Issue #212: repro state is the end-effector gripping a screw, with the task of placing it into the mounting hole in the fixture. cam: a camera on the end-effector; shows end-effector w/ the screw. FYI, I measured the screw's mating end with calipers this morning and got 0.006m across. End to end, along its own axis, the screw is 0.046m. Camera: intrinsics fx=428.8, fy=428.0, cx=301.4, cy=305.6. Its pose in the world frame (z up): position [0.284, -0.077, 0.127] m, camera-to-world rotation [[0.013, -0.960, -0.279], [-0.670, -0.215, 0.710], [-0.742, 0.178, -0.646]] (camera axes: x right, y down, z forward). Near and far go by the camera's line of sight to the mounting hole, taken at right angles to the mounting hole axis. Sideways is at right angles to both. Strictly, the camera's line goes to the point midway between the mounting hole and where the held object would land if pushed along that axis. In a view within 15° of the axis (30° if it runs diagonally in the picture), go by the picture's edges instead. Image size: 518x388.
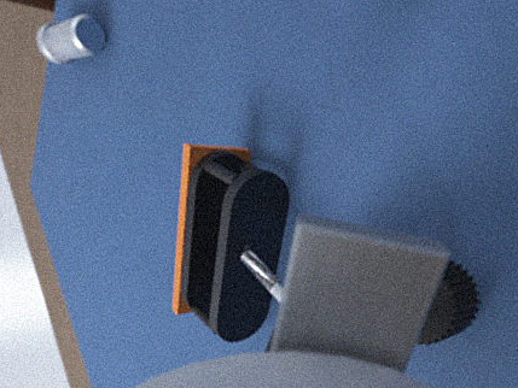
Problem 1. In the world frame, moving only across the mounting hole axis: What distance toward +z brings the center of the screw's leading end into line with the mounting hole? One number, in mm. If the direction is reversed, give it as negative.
-3
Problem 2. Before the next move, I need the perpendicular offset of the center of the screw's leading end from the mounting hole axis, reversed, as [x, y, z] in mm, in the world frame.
[-0.1, 0.0, -3.2]
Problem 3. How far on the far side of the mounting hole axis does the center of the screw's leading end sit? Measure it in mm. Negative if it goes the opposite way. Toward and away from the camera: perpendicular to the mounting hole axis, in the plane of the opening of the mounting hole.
-3
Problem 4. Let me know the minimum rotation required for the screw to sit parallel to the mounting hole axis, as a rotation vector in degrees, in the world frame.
[3, -1, 8]
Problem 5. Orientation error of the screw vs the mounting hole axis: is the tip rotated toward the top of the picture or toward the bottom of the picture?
up
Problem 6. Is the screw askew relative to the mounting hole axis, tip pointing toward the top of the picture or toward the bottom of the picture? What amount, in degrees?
up, 8 degrees
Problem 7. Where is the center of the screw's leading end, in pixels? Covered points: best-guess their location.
[246, 256]
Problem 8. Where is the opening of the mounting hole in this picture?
[248, 251]
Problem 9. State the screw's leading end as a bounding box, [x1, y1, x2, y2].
[240, 250, 252, 261]
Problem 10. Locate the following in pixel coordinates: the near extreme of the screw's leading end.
[242, 253]
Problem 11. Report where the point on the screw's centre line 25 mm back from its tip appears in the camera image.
[279, 291]
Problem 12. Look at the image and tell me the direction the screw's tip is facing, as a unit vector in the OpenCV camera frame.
[-0.57, -0.60, 0.56]
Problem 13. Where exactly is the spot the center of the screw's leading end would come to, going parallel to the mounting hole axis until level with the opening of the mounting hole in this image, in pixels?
[241, 252]
